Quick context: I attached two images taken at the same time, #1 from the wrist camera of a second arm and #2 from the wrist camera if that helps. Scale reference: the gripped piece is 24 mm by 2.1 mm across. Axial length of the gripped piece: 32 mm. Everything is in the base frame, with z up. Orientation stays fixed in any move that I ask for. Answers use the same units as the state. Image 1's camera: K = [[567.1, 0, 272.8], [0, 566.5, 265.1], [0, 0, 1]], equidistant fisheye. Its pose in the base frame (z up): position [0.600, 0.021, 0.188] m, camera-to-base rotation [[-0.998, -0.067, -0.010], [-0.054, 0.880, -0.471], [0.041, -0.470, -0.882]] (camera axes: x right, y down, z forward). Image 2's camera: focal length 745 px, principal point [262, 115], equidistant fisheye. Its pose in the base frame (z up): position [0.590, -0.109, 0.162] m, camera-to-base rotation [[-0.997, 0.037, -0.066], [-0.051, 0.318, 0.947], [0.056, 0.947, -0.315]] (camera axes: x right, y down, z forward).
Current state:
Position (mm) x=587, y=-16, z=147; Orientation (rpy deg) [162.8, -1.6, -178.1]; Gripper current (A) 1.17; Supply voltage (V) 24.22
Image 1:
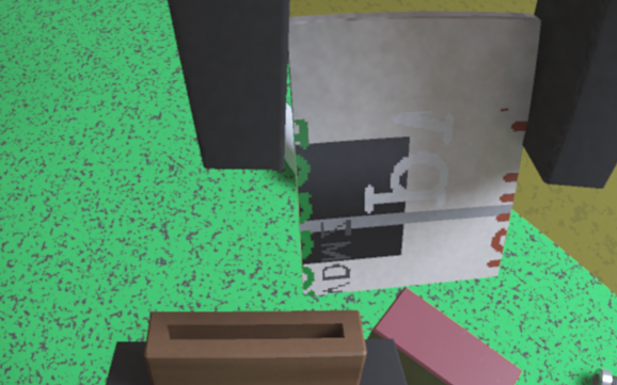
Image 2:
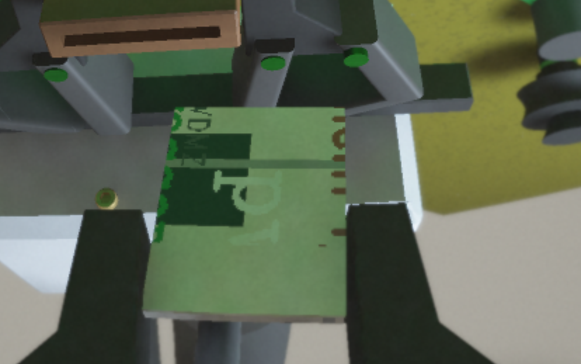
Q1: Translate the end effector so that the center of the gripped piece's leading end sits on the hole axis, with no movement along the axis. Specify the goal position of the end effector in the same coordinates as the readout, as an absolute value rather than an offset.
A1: x=605, y=-17, z=146
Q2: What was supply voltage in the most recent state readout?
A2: 24.22 V
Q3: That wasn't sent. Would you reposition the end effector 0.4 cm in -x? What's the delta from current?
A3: x=-4, y=0, z=0
